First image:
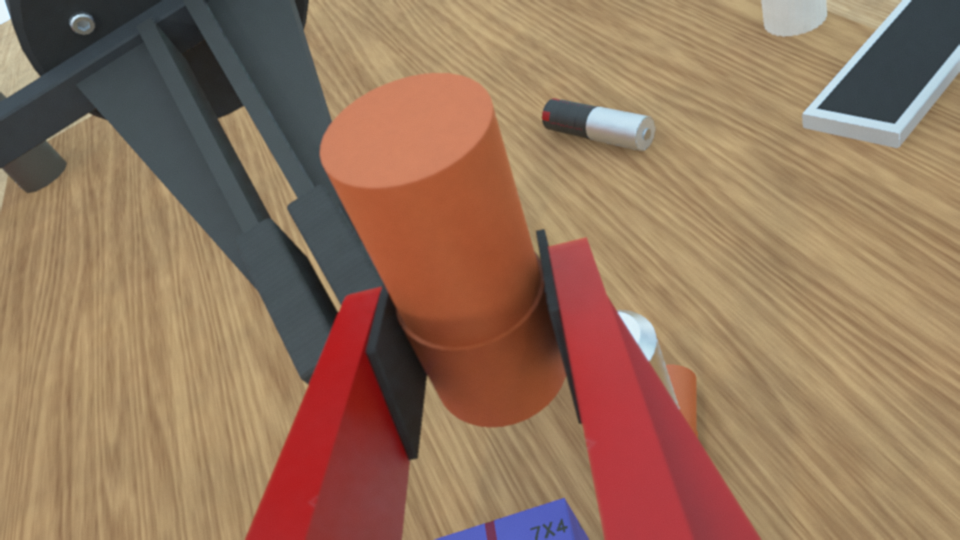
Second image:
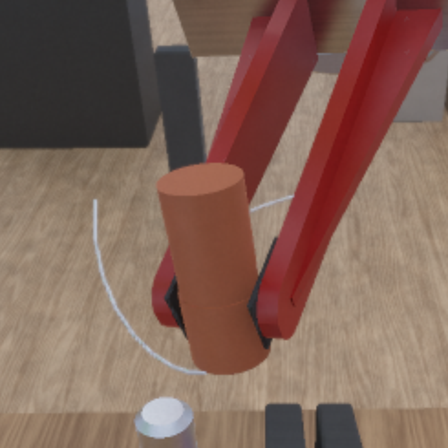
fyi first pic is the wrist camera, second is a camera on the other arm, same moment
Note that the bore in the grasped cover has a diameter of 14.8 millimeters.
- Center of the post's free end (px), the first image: (608, 336)
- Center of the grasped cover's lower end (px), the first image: (501, 368)
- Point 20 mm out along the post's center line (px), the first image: (573, 246)
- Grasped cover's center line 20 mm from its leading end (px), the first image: (462, 270)
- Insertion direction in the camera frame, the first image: [0.35, 0.66, 0.66]
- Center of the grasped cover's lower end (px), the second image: (231, 352)
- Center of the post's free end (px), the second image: (162, 411)
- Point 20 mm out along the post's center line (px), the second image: (150, 343)
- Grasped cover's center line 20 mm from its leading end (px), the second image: (217, 274)
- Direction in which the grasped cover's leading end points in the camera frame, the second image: [0.10, 0.80, 0.60]
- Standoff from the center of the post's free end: 12.8 mm
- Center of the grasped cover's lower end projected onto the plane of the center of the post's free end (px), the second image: (235, 394)
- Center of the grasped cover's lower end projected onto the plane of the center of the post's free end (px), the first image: (530, 419)

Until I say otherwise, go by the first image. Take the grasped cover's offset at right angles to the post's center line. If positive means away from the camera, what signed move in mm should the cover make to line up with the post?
+7.8 mm

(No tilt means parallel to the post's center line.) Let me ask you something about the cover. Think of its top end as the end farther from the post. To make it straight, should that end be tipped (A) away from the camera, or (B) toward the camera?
A

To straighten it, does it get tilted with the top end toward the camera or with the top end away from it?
Top away

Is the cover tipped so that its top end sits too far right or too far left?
right

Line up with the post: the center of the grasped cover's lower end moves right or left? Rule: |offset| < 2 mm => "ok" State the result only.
Right

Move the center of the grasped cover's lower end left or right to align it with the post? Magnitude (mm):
15.7 mm right
